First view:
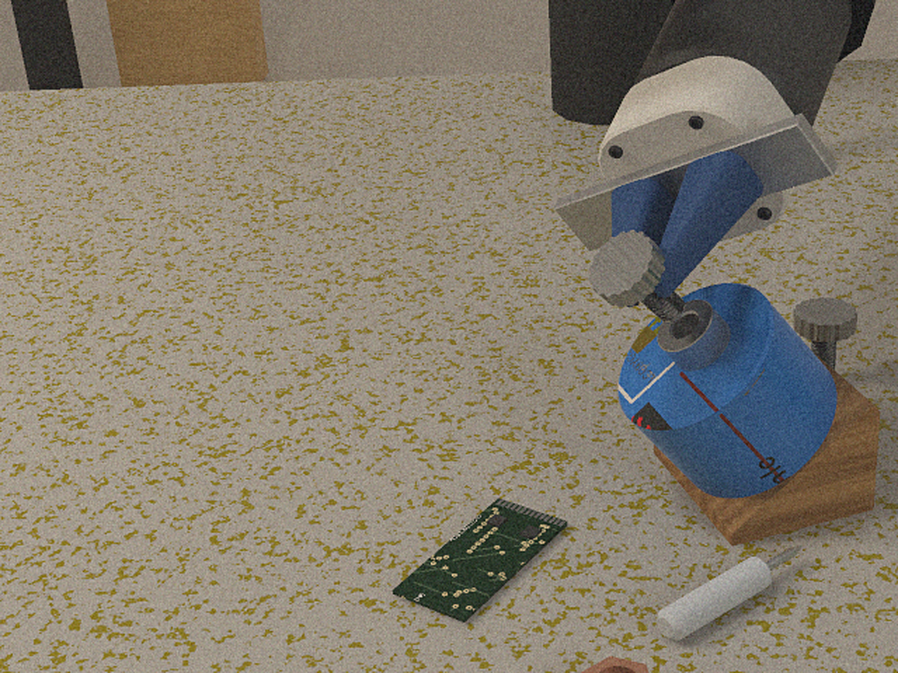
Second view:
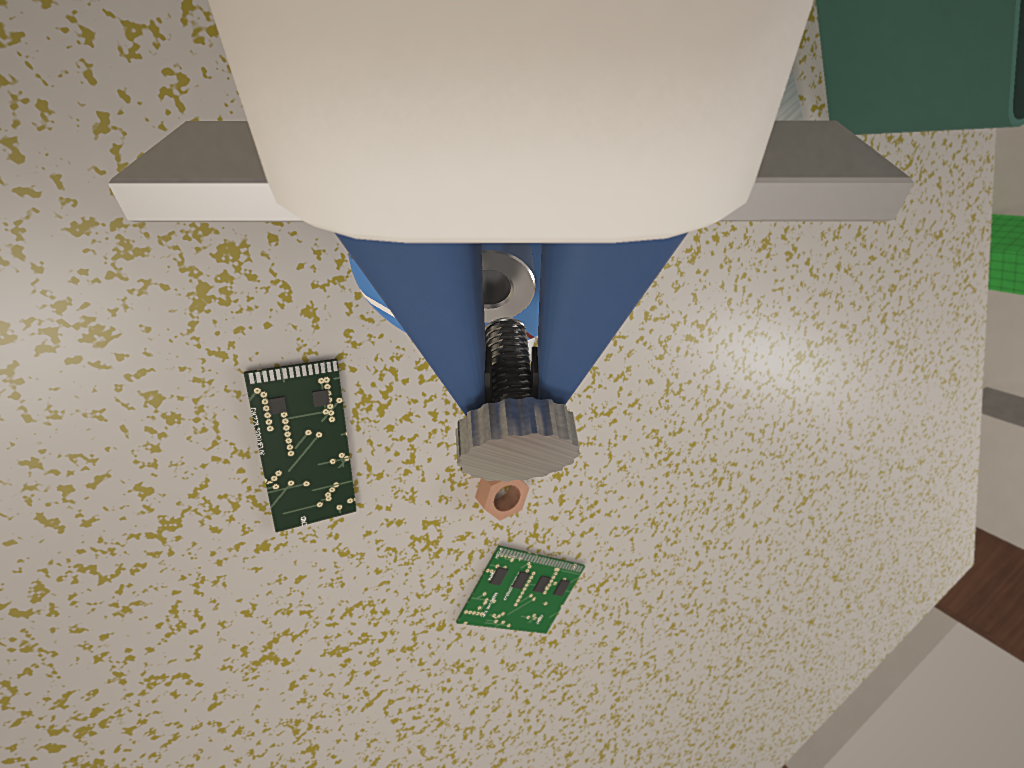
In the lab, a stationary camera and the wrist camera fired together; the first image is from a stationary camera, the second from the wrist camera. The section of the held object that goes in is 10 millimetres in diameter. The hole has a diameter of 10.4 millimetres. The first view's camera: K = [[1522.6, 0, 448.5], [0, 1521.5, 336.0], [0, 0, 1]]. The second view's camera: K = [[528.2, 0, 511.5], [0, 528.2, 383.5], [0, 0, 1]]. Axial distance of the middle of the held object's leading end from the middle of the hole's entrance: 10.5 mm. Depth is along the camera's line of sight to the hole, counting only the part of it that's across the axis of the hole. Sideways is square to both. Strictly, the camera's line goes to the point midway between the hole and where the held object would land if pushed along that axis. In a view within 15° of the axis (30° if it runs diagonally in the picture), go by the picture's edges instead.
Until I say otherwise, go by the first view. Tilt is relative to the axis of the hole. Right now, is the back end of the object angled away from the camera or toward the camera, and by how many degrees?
Toward the camera, 9 degrees

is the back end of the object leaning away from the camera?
no

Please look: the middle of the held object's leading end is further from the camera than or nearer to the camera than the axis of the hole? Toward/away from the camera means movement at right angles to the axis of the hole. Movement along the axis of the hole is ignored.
nearer

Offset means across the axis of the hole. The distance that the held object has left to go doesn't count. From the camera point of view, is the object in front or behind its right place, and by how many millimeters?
In front, 4.2 mm

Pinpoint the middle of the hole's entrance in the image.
x=684, y=324

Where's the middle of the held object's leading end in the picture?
x=672, y=310

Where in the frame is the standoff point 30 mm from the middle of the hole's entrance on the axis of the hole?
x=633, y=269

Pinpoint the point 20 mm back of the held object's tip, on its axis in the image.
x=639, y=280

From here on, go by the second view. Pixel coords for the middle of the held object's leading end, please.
x=504, y=329

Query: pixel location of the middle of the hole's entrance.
x=488, y=289

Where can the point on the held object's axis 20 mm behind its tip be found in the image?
x=513, y=409

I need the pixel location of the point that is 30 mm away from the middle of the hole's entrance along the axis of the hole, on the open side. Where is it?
x=491, y=390

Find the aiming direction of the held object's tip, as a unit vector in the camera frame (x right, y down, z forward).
[-0.10, -0.86, 0.50]

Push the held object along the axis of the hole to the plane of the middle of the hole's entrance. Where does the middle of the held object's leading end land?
x=502, y=298

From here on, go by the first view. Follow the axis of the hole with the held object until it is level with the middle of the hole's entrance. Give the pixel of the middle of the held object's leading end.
x=690, y=329
